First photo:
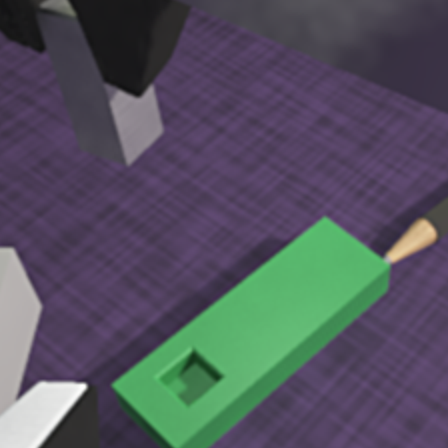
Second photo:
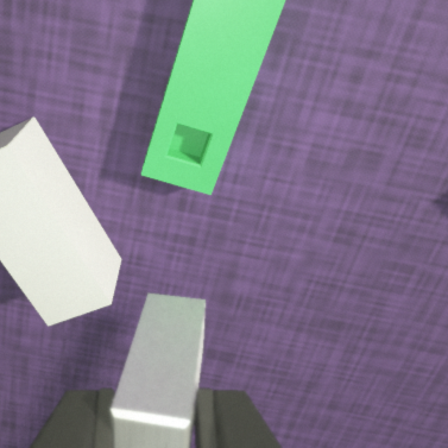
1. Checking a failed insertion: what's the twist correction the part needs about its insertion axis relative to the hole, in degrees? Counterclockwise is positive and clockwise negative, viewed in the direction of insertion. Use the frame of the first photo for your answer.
-16°
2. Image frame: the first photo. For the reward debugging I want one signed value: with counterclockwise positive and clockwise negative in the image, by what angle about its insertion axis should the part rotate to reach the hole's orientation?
-16°
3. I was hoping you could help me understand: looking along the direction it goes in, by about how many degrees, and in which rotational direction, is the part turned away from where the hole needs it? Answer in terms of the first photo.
16° counterclockwise
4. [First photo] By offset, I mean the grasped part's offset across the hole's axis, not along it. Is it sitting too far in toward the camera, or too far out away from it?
Too far out away from it
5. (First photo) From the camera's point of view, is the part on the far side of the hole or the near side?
The far side
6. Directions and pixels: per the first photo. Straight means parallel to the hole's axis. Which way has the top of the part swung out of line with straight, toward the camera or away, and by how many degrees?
Away from the camera, 7°
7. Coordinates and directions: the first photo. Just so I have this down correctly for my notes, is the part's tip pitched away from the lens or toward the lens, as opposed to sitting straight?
Toward
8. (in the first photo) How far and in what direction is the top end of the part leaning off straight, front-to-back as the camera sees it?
7° away from the camera
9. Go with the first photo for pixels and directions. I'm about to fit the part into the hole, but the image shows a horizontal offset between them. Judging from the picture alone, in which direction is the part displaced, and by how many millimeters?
Left, 1 mm.
